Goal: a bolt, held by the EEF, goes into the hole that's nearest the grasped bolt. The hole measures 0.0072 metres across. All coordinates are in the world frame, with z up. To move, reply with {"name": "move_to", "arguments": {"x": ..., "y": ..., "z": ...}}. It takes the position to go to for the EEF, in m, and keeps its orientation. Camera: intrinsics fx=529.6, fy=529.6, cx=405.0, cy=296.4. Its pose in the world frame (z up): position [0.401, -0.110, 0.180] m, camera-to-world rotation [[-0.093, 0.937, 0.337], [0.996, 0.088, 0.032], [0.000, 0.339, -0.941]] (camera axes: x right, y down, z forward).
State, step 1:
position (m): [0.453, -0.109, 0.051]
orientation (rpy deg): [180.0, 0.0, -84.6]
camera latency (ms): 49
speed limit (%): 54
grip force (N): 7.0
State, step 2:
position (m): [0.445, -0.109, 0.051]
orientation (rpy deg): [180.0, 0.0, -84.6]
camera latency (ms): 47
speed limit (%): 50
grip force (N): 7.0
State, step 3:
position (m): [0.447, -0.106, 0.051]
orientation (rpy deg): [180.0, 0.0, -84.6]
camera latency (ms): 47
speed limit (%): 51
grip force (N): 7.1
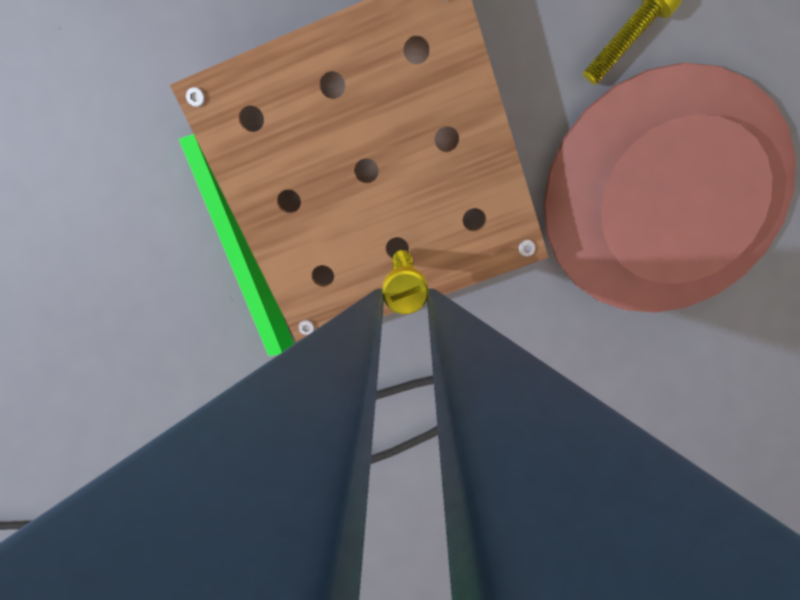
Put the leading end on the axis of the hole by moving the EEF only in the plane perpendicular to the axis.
{"name": "move_to", "arguments": {"x": 0.445, "y": -0.108, "z": 0.051}}
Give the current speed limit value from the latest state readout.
51%
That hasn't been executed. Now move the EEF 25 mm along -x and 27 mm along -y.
{"name": "move_to", "arguments": {"x": 0.422, "y": -0.133, "z": 0.051}}
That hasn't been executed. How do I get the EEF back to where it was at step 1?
{"name": "move_to", "arguments": {"x": 0.453, "y": -0.109, "z": 0.051}}
